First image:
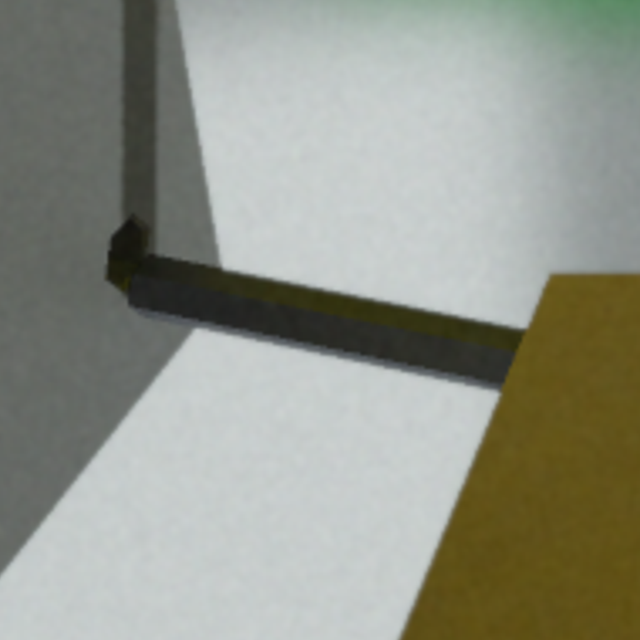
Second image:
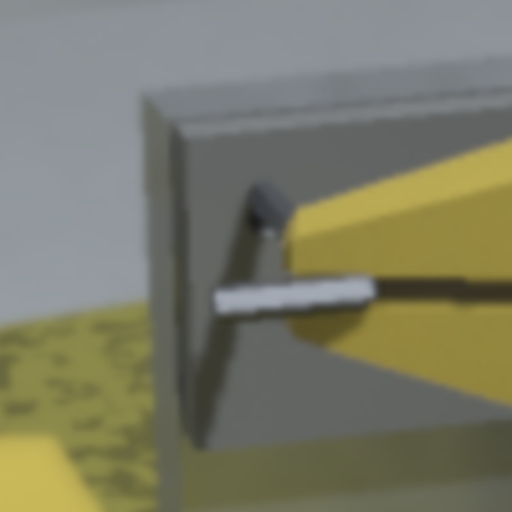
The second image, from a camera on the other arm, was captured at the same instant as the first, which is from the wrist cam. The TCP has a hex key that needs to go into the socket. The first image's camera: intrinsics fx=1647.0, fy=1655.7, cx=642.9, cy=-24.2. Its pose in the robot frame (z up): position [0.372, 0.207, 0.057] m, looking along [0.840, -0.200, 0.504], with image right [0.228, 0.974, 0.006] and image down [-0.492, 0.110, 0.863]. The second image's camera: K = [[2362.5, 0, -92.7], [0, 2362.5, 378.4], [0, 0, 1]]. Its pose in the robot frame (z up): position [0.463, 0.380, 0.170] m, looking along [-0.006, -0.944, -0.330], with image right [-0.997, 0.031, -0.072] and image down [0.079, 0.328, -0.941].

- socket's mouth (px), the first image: (127, 252)
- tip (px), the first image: (142, 284)
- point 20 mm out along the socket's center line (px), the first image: (512, 336)
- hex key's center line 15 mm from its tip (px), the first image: (424, 342)
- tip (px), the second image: (261, 195)
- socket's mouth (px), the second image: (265, 217)
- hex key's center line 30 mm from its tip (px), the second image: (344, 288)
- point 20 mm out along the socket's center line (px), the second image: (322, 278)
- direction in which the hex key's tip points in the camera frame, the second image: [-0.08, -0.32, 0.94]
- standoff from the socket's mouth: 0 mm
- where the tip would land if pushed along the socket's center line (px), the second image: (260, 194)
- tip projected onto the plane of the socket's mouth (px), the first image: (139, 283)

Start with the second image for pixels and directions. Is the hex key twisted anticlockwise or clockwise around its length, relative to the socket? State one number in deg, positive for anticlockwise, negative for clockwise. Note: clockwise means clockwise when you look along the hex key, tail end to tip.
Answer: 0

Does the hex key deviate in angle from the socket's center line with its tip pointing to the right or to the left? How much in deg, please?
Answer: right, 1°

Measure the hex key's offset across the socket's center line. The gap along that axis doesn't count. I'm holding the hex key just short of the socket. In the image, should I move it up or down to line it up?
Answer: down

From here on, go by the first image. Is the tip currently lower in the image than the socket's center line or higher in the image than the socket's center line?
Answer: lower
